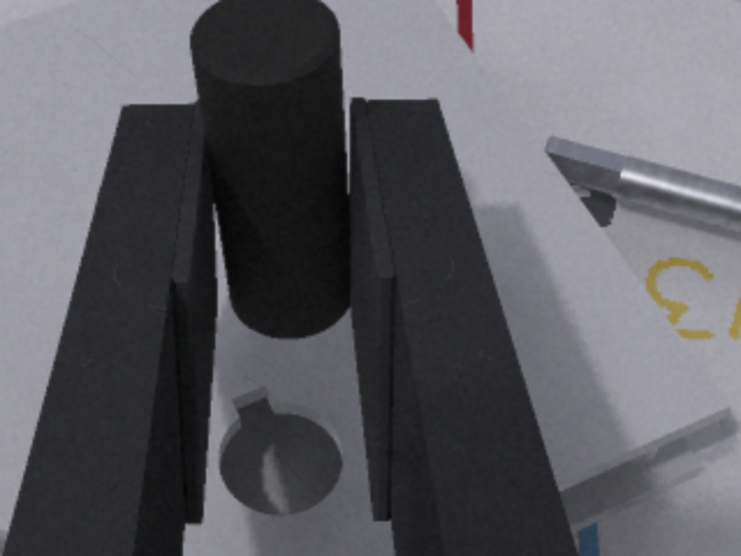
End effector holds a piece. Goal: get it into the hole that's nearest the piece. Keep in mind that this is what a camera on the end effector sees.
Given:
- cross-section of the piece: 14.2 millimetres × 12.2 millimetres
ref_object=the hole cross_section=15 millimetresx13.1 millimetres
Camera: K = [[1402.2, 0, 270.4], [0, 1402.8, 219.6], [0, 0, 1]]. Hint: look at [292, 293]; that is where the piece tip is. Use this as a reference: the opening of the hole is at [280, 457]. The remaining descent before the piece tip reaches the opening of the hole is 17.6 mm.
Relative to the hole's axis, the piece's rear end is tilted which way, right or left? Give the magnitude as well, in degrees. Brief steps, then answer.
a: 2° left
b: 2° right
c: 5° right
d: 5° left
Tip at [292, 293]
30 mm back along its center line: [267, 60]
If it were straight, that would be at [283, 89]
The difference has a component of 14.6 px left
At about 12.26 px/mm, that's 14.6 / 12.26 = 1.2 mm
Its rear end leans asin(1.2 / 30) = 2° that way, so its tip points right
Answer: a
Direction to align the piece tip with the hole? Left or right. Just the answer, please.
left
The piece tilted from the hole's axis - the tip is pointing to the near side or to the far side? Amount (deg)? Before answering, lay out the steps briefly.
If it were straight, the piece would be seen about 33° from end-on
It's seen about 40° from end-on
Its rear end leans 40 - 33 = 7° to the far side, so its tip points to the near side
Answer: near side, 7°
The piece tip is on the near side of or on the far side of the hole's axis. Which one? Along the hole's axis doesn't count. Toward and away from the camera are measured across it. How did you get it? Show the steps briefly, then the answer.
Tip at [292, 293], hole at [280, 457]
Gap along the axis ≈ 17.6 mm
Pushed straight in, it lands at [295, 382]
Its miss has a component of 73.6 px to the far side
Scale that way ≈ 8.39 px/mm
Offset = 73.6 / 8.39 = 8.8 mm
Answer: far side
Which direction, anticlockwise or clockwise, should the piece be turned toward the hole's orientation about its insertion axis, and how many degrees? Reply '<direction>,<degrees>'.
anticlockwise,23
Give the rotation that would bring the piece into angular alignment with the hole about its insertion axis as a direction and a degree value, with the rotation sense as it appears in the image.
anticlockwise 23 deg
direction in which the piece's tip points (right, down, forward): [0.08, 0.68, 0.73]
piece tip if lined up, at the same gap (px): [275, 372]
